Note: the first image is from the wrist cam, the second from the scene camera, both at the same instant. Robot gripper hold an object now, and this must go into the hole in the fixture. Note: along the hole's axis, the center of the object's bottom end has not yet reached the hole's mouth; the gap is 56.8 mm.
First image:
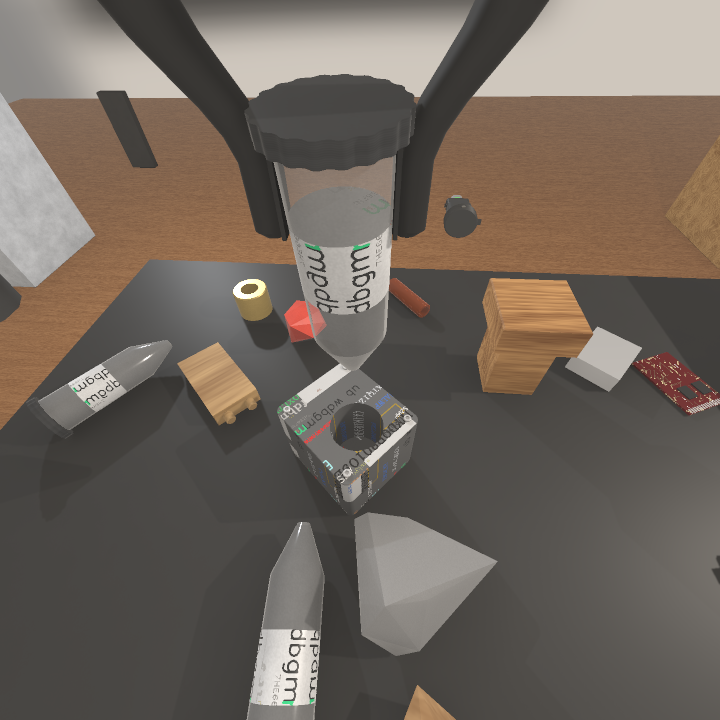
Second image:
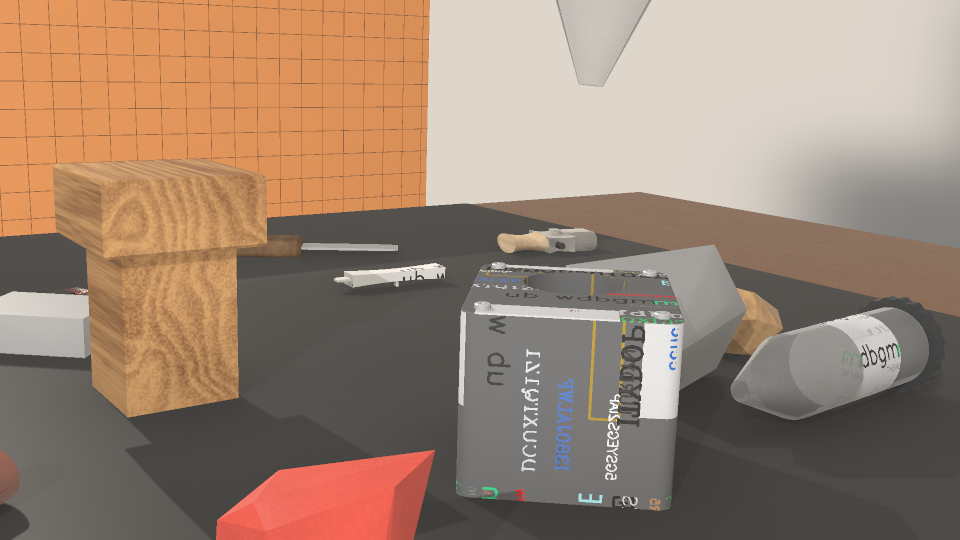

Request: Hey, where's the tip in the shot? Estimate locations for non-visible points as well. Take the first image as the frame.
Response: (352, 364)
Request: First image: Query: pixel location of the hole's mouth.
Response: (356, 425)
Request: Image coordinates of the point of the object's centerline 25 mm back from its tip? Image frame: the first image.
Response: (349, 326)
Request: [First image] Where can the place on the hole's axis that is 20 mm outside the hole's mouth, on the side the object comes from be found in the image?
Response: (355, 406)
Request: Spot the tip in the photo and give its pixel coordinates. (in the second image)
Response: (590, 85)
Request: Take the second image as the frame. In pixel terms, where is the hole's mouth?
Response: (575, 283)
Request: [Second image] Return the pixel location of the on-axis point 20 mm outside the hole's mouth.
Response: (579, 215)
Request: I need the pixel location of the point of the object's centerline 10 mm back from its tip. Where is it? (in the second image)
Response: (595, 49)
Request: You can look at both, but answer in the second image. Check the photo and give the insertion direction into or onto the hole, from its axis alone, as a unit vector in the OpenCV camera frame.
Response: [-0.03, 0.98, 0.20]
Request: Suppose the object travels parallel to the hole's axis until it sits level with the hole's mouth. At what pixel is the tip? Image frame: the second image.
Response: (580, 282)
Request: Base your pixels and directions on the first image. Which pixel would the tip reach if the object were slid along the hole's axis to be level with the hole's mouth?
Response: (356, 429)
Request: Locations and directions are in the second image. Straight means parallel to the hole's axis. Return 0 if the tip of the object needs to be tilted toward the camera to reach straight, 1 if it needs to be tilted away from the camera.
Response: 1
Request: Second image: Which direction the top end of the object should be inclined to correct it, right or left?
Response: It should be inclined to the left.
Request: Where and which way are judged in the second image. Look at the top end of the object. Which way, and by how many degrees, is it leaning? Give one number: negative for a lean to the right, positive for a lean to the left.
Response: -4°
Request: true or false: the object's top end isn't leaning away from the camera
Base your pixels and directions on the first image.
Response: true
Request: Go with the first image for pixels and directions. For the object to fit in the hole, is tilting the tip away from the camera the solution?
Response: No
